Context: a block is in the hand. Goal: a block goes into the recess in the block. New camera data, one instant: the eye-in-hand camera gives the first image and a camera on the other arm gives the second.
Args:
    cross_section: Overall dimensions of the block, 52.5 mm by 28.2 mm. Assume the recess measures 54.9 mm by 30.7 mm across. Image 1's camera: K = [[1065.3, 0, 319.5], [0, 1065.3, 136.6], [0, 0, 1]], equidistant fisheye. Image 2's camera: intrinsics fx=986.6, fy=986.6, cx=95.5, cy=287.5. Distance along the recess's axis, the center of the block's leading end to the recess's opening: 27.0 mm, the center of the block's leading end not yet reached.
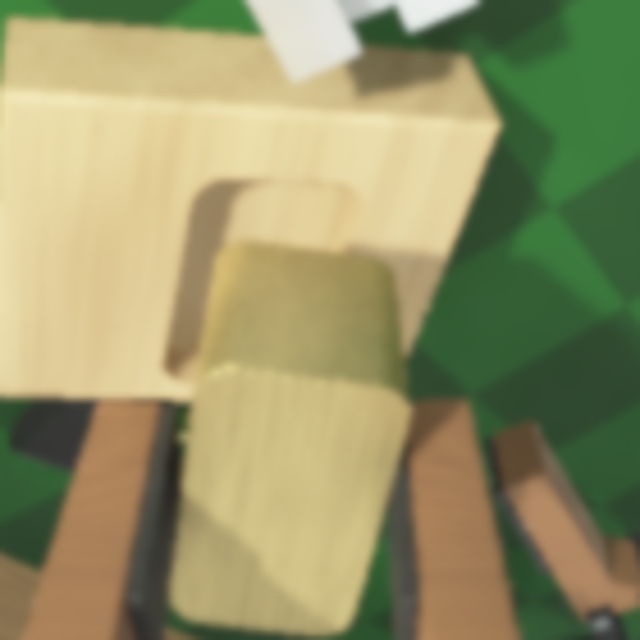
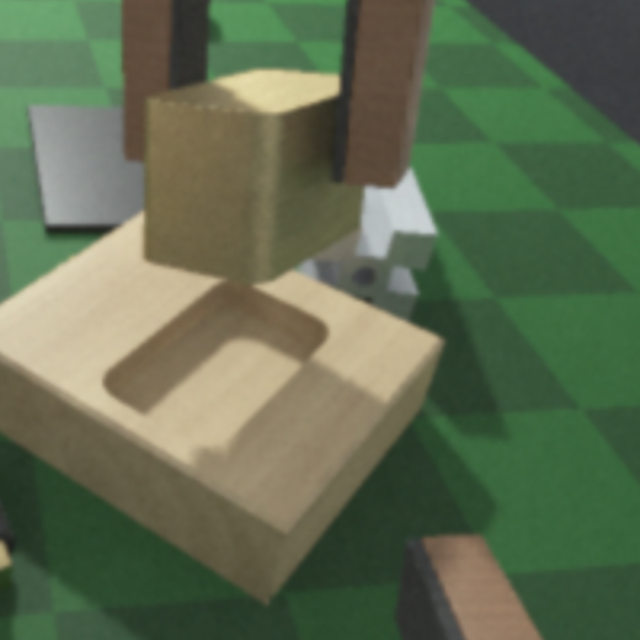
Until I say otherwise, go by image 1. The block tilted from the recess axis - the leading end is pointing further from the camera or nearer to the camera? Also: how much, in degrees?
14 degrees further

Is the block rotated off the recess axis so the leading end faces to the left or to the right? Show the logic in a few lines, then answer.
Leading end at (287, 381)
30 mm back along its center line: (280, 511)
If it were straight, that would be at (319, 536)
The difference has a component of 32.8 px to the left
At about 6.93 px/mm, that's 32.8 / 6.93 = 4.7 mm
Its back end leans asin(4.7 / 30) = 9° that way, so its leading end points to the right
Final answer: right

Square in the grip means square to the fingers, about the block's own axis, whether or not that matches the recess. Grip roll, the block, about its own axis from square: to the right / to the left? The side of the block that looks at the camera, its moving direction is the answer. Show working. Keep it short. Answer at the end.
Across its leading end, its midline runs from (201, 369) to (371, 391)
Square in the fingers, that would run from (201, 380) to (373, 380)
So it's rolled about 10° to the right
Final answer: right

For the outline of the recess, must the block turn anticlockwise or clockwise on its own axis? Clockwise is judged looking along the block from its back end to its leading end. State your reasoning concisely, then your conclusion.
Across its leading end, its midline runs from (201, 369) to (371, 391)
Matched to the recess, that would run from (202, 366) to (370, 394)
So it's rolled about 2° anticlockwise
Final answer: clockwise

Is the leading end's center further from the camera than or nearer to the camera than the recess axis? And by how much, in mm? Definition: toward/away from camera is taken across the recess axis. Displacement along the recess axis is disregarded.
6.6 mm nearer

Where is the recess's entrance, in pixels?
(257, 291)

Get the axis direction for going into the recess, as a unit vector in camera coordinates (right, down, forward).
[-0.18, -0.62, 0.76]

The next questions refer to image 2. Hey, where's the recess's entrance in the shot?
(220, 354)

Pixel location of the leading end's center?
(257, 240)

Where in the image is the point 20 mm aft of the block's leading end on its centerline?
(263, 146)

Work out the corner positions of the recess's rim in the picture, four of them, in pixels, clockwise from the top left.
(89, 384), (227, 274), (339, 327), (212, 455)

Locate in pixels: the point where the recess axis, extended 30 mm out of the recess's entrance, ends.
(242, 241)

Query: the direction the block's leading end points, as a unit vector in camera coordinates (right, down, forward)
[-0.01, 0.94, 0.34]

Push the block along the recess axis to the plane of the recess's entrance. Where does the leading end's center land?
(237, 340)

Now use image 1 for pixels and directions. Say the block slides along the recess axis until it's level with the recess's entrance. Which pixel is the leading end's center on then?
(263, 265)

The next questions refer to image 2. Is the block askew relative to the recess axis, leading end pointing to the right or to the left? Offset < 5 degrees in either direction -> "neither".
right

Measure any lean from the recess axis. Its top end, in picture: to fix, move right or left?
right
